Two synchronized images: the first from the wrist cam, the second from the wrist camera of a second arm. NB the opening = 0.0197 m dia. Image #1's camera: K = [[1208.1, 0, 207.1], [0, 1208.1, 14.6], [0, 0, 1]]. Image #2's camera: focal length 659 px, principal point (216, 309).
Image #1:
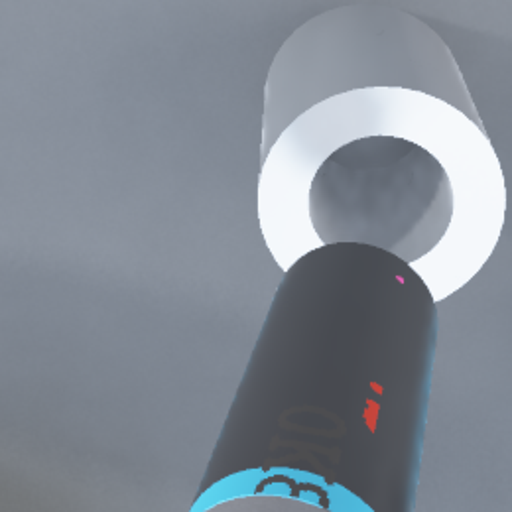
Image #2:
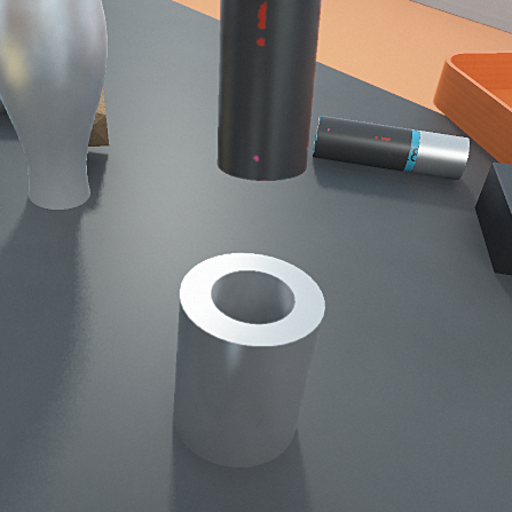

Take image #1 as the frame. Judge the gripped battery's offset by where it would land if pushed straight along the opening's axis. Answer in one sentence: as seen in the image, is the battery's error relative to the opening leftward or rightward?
Its error is leftward.

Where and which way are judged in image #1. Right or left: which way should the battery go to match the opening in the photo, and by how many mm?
Right, 4.9 mm

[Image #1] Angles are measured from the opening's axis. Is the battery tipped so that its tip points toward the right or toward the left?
Its tip points toward the right.

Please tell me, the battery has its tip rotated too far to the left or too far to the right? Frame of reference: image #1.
Too far to the right.
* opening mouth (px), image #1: (380, 203)
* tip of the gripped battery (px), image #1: (355, 315)
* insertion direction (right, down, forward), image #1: [0.07, -0.27, 0.96]
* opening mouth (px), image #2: (252, 295)
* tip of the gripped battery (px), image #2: (261, 167)
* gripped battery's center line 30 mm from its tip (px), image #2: (270, 7)
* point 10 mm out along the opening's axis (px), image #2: (258, 260)
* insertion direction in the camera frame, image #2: [-0.08, 0.76, 0.65]
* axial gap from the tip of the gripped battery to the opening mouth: 30.4 mm
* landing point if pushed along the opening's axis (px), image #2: (245, 282)
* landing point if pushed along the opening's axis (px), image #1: (344, 202)
